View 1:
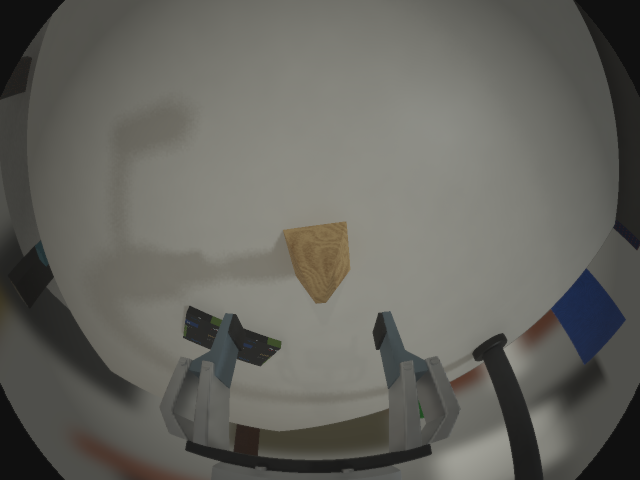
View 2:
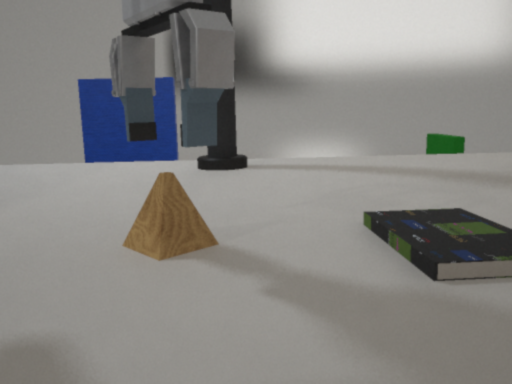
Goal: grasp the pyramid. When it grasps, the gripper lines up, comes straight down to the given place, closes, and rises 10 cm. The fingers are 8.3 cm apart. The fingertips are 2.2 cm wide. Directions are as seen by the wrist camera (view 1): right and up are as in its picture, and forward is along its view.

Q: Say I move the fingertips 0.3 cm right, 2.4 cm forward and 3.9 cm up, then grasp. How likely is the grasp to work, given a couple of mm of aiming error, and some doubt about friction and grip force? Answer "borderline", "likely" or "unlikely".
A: borderline

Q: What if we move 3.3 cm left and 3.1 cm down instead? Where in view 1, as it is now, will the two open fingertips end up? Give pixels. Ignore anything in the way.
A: (204, 357) and (321, 366)

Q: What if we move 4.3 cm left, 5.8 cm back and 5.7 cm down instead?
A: (160, 429) and (300, 460)

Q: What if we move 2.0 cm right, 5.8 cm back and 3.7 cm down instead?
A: (255, 439) and (433, 425)
